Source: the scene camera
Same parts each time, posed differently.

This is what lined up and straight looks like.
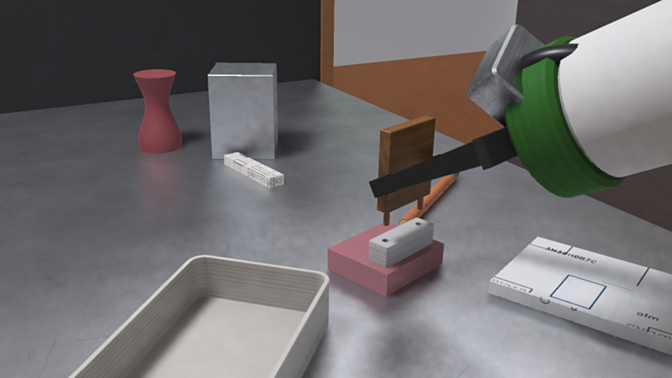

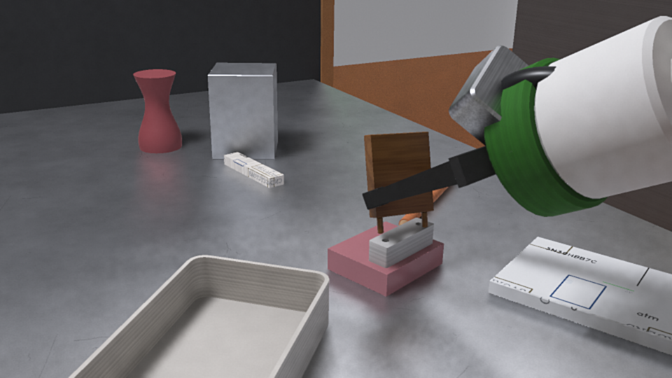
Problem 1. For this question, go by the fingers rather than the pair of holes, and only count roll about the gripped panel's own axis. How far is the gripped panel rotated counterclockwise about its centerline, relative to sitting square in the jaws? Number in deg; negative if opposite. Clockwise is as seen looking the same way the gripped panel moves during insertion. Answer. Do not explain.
-11
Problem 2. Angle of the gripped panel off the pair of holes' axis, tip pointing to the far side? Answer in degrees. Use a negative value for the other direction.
-19
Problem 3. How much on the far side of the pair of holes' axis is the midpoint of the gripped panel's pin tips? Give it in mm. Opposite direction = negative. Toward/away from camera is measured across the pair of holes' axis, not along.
-2.3
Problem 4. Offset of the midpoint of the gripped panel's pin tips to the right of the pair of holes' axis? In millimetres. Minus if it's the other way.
+0.5
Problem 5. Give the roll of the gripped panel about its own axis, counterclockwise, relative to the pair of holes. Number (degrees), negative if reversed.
-17
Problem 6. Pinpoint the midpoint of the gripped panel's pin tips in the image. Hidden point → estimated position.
[403, 230]
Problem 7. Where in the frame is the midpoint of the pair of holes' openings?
[402, 231]
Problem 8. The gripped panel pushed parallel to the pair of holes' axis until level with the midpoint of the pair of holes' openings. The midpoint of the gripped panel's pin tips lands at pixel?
[403, 233]
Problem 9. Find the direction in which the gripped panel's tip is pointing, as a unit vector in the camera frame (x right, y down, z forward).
[0.07, 1.00, 0.04]
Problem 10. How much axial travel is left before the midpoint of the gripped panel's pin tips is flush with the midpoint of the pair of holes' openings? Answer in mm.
2.4 mm

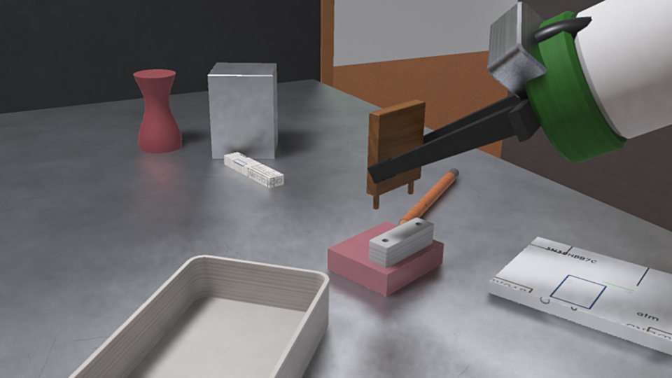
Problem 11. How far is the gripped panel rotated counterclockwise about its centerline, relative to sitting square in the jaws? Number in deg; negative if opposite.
-16
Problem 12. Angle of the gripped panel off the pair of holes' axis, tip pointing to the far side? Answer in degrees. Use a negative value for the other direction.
0
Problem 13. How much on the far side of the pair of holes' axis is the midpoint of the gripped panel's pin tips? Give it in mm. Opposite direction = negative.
+4.5
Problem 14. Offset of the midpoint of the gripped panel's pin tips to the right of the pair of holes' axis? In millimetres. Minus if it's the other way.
-7.2
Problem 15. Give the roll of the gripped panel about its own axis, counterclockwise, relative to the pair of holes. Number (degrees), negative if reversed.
-1
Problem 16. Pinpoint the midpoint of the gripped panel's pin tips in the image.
[393, 201]
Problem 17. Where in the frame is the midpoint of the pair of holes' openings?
[402, 231]
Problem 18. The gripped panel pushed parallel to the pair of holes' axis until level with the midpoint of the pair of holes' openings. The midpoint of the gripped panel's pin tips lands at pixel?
[392, 228]
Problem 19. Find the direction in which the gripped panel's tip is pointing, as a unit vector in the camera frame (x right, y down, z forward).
[-0.01, 0.93, 0.37]
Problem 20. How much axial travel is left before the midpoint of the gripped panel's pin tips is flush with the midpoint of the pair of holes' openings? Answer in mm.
20.6 mm

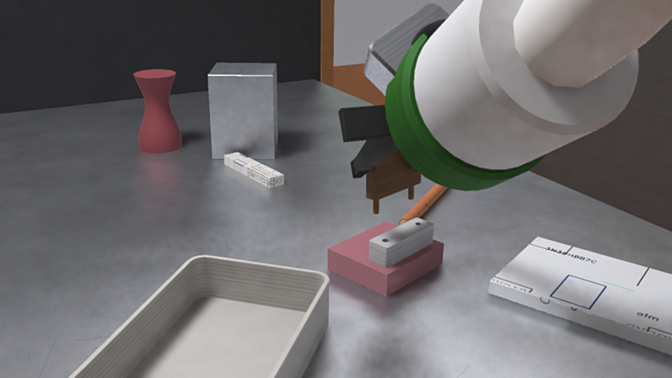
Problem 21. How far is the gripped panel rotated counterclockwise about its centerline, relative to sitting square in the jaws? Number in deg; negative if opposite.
+29
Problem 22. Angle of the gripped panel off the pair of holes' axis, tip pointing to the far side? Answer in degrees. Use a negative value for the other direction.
-2
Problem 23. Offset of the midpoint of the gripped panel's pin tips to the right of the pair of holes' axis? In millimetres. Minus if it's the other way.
-6.8
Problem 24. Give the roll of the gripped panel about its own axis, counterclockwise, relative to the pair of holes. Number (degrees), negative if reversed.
-1
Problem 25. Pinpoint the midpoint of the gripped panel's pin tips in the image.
[393, 206]
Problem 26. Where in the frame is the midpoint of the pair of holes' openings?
[402, 231]
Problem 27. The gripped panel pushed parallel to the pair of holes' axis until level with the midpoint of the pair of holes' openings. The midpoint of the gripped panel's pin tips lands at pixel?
[392, 231]
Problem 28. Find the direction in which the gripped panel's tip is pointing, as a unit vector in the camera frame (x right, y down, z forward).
[0.01, 0.94, 0.33]
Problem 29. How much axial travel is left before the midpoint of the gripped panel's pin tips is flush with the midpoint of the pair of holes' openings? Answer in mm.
19.1 mm

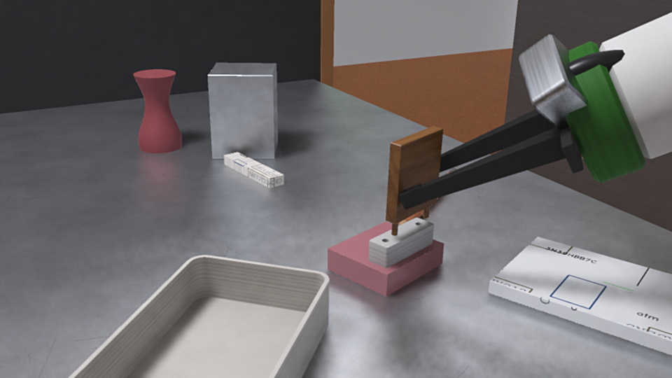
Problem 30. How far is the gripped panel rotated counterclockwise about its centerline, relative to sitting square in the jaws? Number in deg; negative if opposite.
-27
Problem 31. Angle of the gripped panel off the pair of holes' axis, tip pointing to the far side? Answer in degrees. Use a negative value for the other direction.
+2
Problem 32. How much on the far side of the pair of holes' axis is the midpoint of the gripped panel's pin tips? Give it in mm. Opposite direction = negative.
+4.1
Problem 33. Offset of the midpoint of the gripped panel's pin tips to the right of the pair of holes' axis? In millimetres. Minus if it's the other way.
+5.2
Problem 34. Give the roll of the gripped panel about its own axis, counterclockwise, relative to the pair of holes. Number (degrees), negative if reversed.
+2
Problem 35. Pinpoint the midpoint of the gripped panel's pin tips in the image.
[410, 226]
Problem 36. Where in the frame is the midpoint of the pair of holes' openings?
[402, 231]
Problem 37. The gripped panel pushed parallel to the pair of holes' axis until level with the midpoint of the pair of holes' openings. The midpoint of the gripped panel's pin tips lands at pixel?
[410, 229]
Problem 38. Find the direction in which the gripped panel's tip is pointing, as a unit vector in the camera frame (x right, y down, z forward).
[-0.03, 0.91, 0.40]
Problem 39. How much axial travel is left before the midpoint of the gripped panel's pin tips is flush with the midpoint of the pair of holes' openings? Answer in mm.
2.9 mm
